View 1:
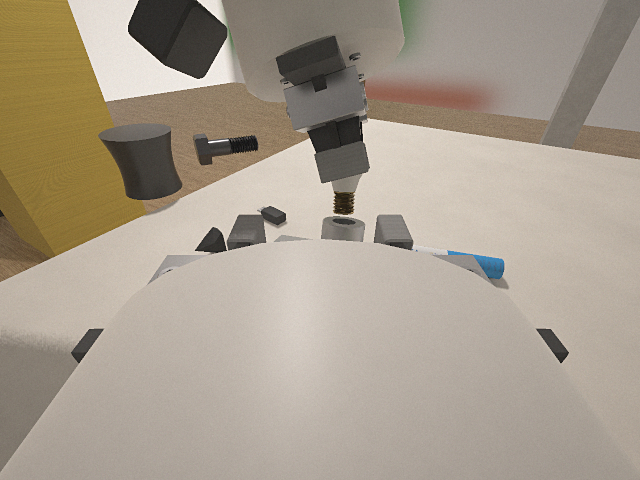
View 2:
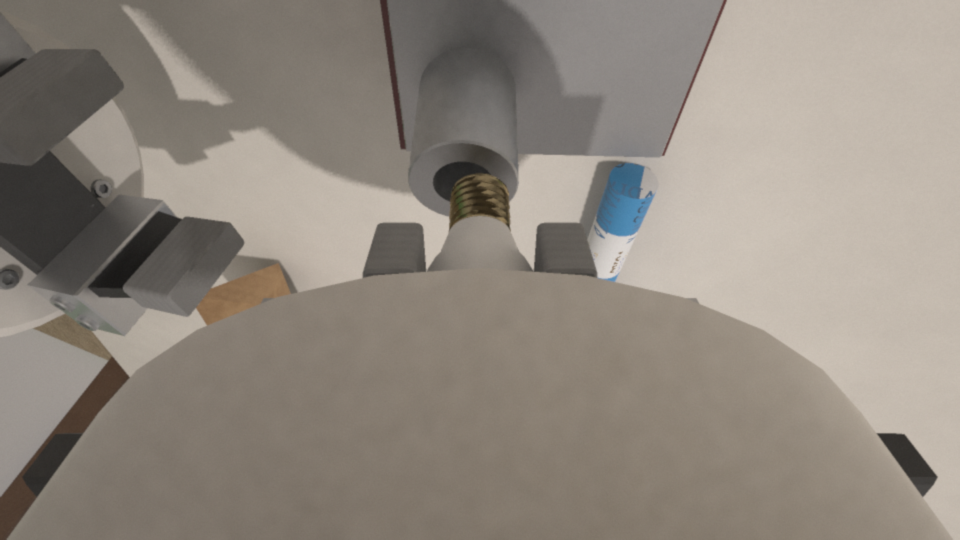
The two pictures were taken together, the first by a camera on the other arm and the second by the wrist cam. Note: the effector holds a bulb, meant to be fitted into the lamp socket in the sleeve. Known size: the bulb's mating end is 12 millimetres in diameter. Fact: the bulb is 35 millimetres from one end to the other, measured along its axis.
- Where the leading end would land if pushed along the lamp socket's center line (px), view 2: (480, 180)
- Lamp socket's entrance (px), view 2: (463, 183)
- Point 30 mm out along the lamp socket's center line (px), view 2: (457, 308)
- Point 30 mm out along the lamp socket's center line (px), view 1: (350, 164)
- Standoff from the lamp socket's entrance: 3.9 mm
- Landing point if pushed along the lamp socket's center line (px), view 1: (342, 219)
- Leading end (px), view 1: (343, 212)
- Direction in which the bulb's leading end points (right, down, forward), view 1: [-0.02, 0.96, 0.29]
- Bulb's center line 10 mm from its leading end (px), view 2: (479, 230)
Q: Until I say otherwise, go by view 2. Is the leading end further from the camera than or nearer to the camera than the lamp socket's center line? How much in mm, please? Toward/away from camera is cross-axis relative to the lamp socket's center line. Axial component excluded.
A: 1.3 mm nearer
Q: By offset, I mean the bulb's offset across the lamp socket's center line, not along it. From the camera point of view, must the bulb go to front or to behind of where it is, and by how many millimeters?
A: To behind, 1.3 mm
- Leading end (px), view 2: (479, 194)
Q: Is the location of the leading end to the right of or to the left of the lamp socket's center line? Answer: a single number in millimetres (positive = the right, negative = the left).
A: 3.4
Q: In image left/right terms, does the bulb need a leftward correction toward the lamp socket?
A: Yes
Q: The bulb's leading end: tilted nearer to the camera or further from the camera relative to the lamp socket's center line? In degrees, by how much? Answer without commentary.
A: 4.0° further
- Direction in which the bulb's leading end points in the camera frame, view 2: [0.00, -0.78, 0.62]
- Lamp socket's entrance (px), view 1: (344, 221)
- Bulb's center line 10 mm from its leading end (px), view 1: (344, 194)
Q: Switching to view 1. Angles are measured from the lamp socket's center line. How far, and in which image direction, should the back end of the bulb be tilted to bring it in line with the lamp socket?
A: 3.8° to the right
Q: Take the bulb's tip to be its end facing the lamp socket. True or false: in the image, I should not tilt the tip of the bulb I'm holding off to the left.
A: False
